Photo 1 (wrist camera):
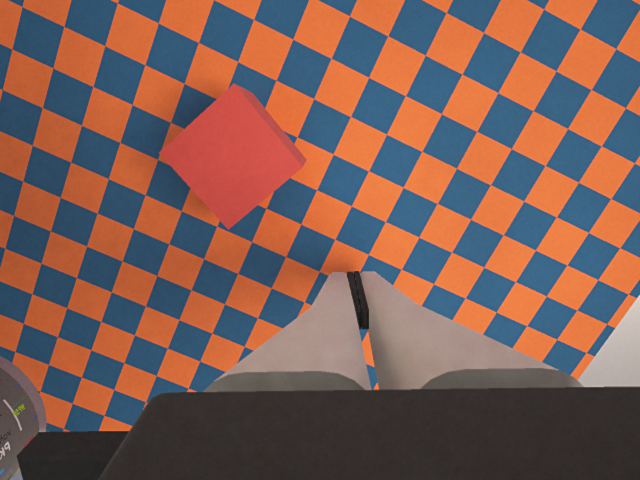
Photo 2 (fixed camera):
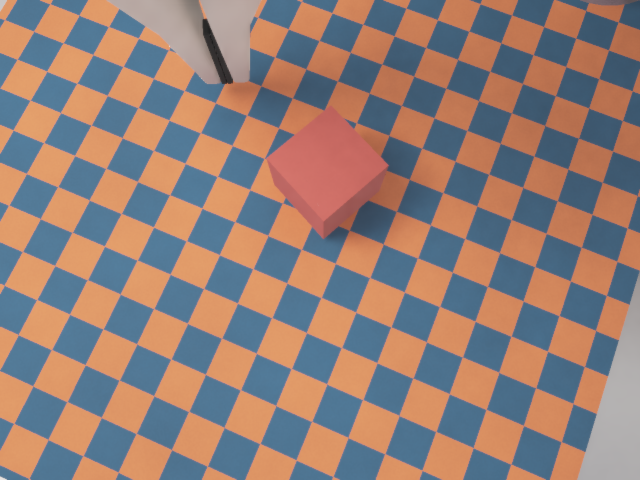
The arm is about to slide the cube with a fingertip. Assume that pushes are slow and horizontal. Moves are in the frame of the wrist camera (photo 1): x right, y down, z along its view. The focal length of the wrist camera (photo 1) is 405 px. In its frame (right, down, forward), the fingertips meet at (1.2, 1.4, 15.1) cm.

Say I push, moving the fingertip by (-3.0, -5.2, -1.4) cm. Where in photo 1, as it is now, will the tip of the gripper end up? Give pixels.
(267, 128)

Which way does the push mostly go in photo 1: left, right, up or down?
up

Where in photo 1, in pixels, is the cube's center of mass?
(241, 156)

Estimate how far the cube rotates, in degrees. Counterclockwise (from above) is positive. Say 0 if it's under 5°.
43
